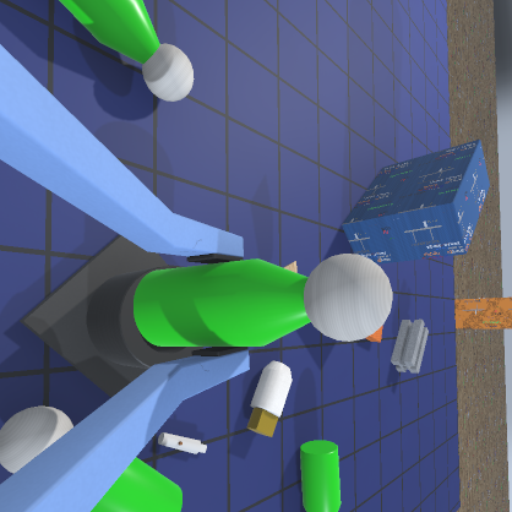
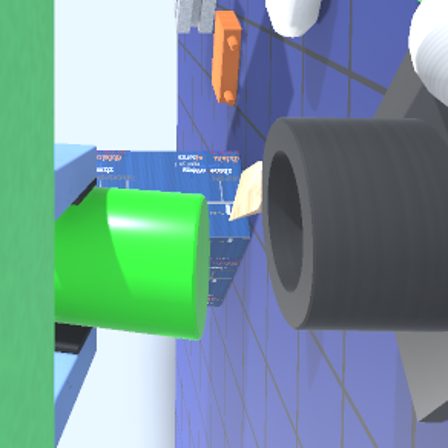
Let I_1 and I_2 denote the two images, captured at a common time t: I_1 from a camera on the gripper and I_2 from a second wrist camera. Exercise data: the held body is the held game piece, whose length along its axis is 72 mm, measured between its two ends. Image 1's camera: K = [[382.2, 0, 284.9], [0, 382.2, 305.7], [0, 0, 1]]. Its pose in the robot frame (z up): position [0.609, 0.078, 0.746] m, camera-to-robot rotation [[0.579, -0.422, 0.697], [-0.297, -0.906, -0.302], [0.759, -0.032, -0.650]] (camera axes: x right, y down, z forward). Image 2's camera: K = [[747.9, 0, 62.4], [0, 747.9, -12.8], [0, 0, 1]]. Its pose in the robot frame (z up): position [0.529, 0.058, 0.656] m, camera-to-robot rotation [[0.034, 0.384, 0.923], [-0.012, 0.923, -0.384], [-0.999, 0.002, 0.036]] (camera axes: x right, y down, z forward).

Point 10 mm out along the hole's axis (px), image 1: (185, 318)
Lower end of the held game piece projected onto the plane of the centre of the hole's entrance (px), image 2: (304, 266)
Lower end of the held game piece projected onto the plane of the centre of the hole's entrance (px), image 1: (134, 309)
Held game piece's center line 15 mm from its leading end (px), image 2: (120, 257)
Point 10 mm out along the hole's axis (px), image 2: (232, 219)
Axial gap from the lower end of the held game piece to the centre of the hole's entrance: 17.8 mm
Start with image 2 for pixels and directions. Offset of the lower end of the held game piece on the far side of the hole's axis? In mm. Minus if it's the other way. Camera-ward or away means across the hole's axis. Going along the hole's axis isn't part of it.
-12.1
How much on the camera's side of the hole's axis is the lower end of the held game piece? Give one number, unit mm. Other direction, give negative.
12.1
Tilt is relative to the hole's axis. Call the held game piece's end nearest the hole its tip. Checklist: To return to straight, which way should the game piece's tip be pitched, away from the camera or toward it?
The tip should be pitched 14° away from the camera.
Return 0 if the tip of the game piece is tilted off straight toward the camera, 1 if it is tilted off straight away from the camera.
0
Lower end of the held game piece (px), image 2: (203, 265)
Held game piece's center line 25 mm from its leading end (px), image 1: (227, 304)
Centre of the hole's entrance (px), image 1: (170, 318)
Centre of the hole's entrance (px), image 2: (283, 219)
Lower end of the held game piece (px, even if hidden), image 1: (162, 308)
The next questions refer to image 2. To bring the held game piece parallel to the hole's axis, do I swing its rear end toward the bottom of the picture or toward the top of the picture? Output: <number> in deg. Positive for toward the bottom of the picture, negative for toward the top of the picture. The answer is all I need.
4
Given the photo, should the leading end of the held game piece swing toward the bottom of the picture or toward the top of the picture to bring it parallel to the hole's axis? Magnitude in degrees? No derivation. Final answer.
4 degrees up
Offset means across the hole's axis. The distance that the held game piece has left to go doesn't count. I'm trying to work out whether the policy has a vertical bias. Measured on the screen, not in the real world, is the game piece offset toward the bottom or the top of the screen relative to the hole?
Bottom
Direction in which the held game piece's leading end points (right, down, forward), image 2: [0.96, -0.01, -0.29]
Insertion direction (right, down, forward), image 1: [-0.76, 0.03, 0.65]
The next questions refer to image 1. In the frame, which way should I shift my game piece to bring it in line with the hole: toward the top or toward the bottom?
bottom
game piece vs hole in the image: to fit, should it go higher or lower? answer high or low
low
